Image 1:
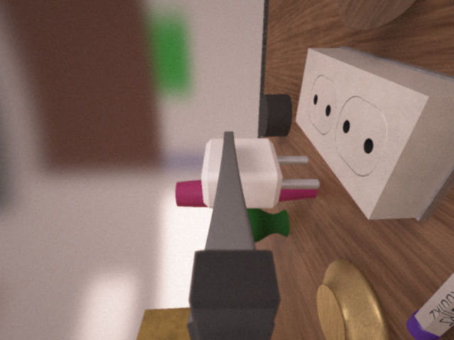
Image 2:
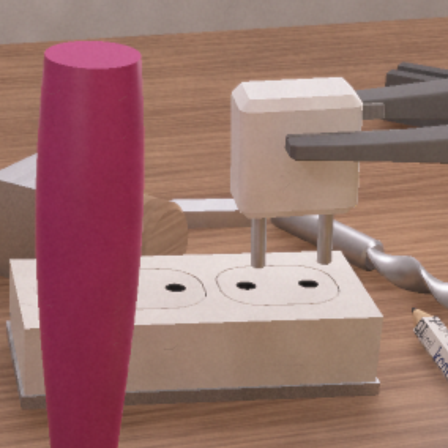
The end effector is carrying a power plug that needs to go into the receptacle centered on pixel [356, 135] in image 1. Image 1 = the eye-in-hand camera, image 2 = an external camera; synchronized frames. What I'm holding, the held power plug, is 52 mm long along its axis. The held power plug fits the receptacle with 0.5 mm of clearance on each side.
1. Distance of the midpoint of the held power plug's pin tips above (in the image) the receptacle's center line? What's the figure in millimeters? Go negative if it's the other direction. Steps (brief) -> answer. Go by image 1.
Tip at [312, 171], receptacle at [356, 135]
Gap along the axis ≈ 14.8 mm
Pushed straight in, it lands at [342, 170]
Its miss has a component of 34.7 px down in the image
Scale that way ≈ 2.19 px/mm
Offset = 34.7 / 2.19 = 15.8 mm
Answer: -15.8
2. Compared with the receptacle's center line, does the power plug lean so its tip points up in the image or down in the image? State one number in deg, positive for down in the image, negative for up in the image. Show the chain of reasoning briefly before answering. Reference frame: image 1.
Tip at [312, 171]
50 mm back along its center line: [208, 171]
If it were straight, that would be at [208, 174]
The difference has a component of 2.2 px up in the image
At about 2.1 px/mm, that's 2.2 / 2.1 = 1.0 mm
Its back end leans asin(1.0 / 50) = 1° that way, so its tip points down in the image
Answer: 1
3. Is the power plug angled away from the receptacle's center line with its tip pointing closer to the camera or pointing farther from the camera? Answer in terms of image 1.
Closer
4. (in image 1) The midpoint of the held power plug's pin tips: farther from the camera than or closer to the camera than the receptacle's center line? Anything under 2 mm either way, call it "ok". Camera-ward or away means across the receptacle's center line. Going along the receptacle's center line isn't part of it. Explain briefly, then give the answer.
Image 1: tip at [312, 171], receptacle at [356, 135]
Image 2: tip at [291, 264], receptacle at [277, 284]
Let g be the gap along the axis, d the offset away from image 1's camera, and s the offset downward in image 1
s ≈ 15.8 mm
In image 1 it looks 17.7 mm out along the axis: 0.86 g + 0.52 d - 0.04 s = 17.7
In image 2 it looks 6.0 mm out along the axis: 0.92 g - 0.28 d - 0.28 s = 6.0
Solving: g = 14.7 mm, d = 11.0 mm
Answer: Farther
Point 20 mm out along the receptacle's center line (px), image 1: [311, 136]
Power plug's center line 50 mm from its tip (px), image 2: [296, 93]
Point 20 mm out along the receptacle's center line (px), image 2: [282, 221]
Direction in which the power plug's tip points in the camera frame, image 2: [0.02, 0.86, 0.50]
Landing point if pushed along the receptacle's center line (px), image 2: [287, 311]
